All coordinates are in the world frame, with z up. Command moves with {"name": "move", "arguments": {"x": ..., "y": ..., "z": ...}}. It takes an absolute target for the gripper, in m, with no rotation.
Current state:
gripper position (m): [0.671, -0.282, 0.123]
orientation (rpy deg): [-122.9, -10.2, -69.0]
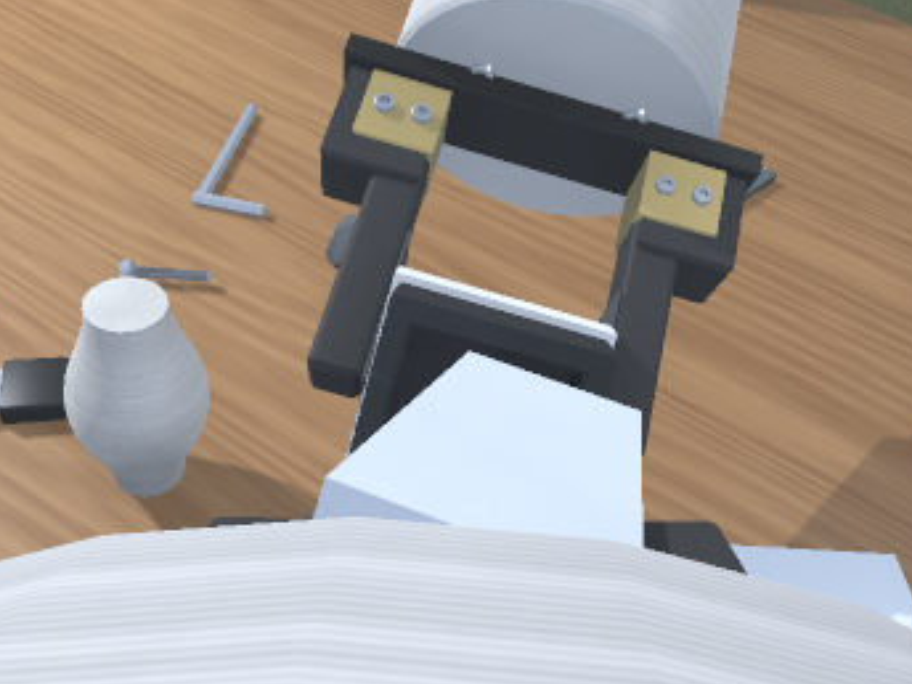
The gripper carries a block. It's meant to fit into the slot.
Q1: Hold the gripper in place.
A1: {"name": "move", "arguments": {"x": 0.671, "y": -0.282, "z": 0.123}}
